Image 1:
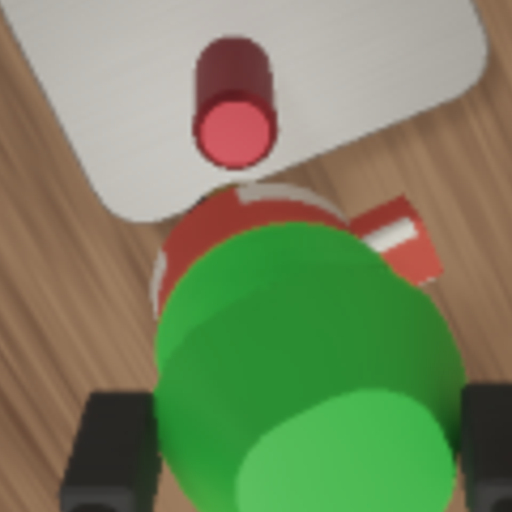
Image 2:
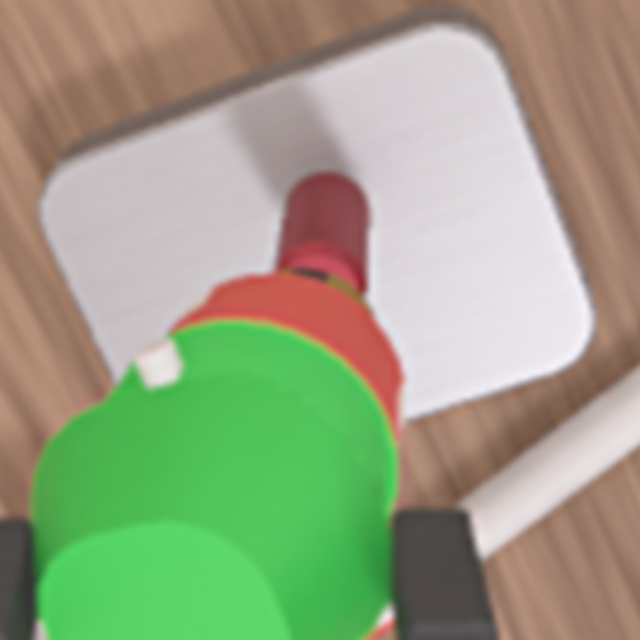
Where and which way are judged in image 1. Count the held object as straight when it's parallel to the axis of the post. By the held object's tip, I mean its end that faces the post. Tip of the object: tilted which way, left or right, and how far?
9° to the left
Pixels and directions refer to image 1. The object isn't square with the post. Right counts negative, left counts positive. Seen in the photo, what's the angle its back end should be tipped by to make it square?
9°
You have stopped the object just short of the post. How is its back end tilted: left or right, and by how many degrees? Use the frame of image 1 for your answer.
Right, 9°
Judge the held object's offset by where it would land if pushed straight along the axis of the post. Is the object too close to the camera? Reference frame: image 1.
No.
